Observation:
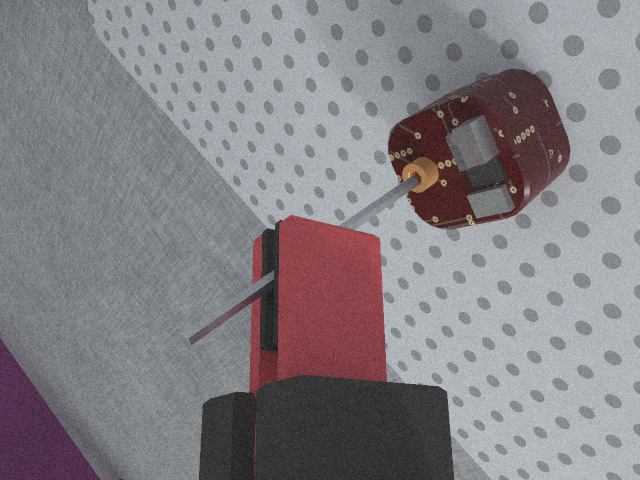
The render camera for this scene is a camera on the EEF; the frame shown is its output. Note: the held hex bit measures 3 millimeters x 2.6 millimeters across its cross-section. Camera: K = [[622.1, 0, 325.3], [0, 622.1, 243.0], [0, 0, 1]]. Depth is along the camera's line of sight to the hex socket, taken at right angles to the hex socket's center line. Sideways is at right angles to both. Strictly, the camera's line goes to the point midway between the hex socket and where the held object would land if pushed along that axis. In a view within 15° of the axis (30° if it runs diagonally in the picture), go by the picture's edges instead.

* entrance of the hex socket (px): [414, 178]
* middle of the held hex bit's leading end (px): [413, 181]
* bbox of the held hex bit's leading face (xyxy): [408, 175, 418, 187]
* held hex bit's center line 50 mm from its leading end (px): [262, 286]
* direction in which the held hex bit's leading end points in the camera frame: [0.65, -0.45, 0.61]
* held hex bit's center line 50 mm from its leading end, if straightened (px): [262, 286]
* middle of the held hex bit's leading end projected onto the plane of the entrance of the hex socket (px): [420, 176]
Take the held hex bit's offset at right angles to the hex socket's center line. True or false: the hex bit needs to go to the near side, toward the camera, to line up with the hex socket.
False
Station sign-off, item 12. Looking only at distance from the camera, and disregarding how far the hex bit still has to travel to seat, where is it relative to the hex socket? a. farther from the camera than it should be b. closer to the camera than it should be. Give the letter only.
b
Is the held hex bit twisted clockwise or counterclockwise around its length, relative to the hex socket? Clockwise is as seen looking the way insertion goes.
counterclockwise
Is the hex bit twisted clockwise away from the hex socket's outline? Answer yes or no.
No
